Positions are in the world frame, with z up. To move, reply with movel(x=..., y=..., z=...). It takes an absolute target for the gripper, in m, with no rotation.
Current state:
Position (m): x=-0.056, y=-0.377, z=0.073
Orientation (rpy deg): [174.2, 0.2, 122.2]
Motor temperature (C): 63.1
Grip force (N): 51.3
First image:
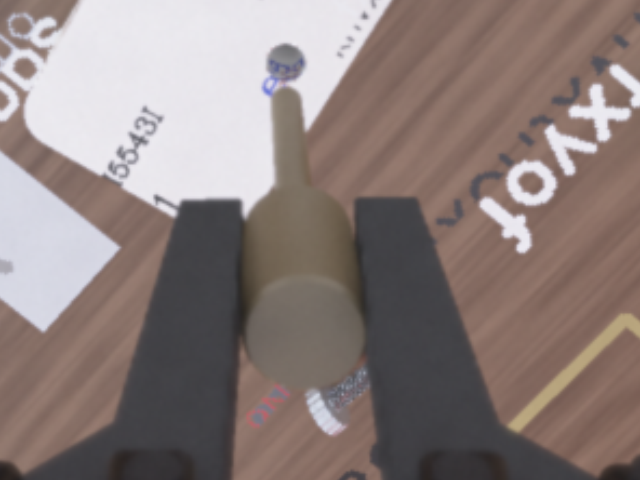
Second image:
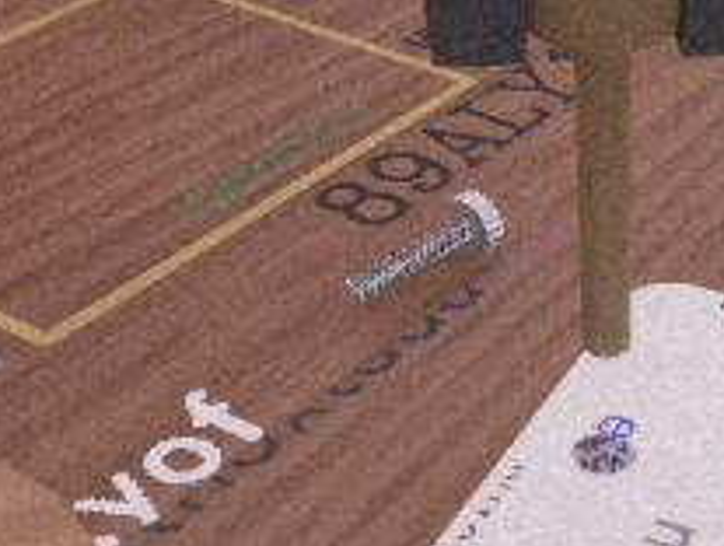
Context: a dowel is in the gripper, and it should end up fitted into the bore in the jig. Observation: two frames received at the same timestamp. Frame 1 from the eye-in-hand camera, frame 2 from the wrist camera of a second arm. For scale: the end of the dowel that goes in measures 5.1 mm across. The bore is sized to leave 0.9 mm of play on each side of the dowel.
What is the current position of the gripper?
x=-0.056, y=-0.377, z=0.073

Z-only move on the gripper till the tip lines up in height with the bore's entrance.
movel(x=-0.056, y=-0.377, z=0.059)
